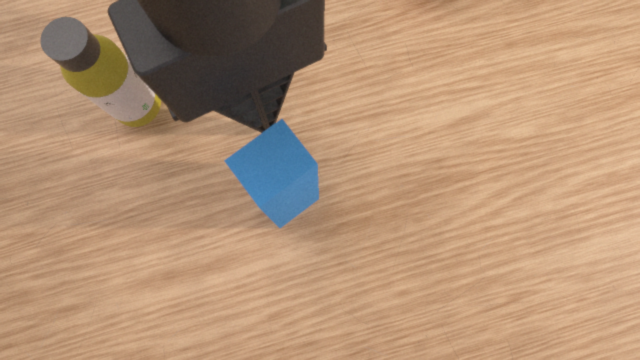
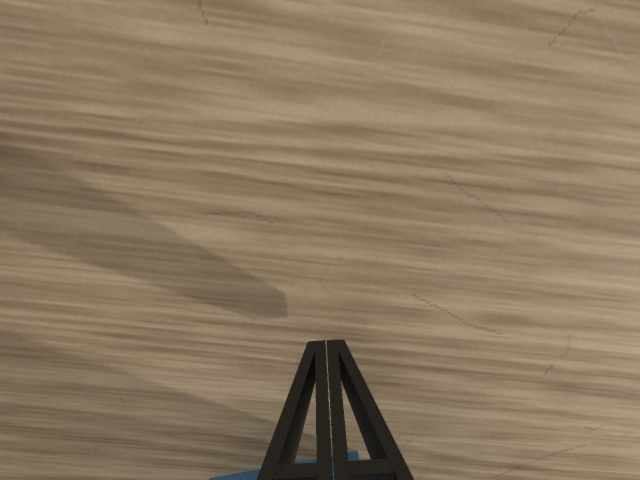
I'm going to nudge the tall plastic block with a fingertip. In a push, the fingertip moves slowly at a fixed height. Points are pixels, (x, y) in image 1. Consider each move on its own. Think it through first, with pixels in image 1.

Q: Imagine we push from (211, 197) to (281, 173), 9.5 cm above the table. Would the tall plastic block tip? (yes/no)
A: Center of mass: (280, 183)
The push is 9.5 cm up, and the edge of the base is 2.0 cm past the center of mass.
Tipping takes table friction over about 0.2, and most tables have more.
Answer: yes

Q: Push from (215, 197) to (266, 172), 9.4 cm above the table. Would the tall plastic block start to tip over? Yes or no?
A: Center of mass: (280, 183)
The push is 9.4 cm up, and the edge of the base is 2.2 cm past the center of mass.
Tipping takes table friction over about 0.2, and most tables have more.
Answer: Yes
